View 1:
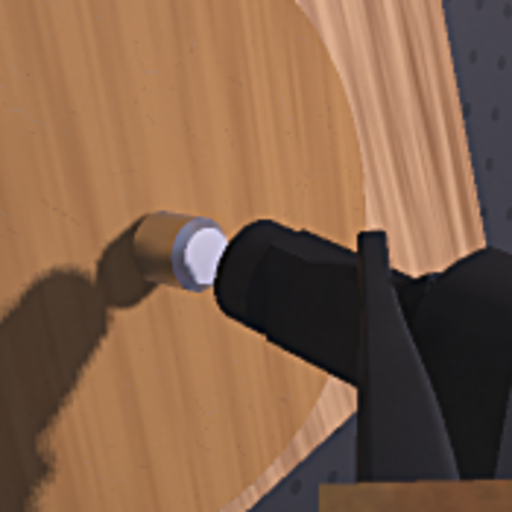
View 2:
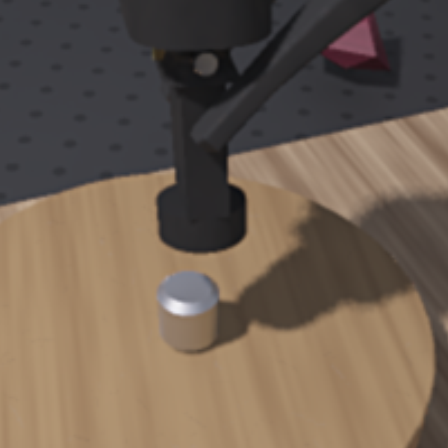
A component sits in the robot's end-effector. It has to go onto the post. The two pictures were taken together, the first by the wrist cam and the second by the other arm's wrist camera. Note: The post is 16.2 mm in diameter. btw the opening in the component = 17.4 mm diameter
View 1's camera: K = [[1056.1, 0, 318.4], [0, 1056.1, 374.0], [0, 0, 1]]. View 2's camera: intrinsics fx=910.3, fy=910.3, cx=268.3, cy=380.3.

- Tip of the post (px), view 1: (207, 256)
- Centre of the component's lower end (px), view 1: (251, 269)
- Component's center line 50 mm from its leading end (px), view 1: (453, 367)
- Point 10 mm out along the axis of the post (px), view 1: (238, 262)
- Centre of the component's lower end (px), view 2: (202, 232)
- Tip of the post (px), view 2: (188, 286)
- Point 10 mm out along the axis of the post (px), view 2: (187, 257)
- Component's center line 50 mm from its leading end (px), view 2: (193, 16)
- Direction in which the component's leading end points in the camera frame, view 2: [0.00, 0.80, 0.60]
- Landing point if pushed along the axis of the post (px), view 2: (203, 287)
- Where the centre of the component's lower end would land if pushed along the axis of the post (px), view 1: (193, 257)
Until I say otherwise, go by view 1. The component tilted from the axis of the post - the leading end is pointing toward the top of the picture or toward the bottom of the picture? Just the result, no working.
Up
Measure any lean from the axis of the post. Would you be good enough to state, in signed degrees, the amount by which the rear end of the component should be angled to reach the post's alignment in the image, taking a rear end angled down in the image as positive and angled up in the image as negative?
-11°
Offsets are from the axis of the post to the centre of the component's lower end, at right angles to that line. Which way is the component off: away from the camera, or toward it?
toward
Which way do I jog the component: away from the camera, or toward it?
away
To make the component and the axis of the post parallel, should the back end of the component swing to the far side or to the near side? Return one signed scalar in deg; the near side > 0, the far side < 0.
5
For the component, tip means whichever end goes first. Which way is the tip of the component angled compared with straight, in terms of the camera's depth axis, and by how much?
Toward the camera, 5°
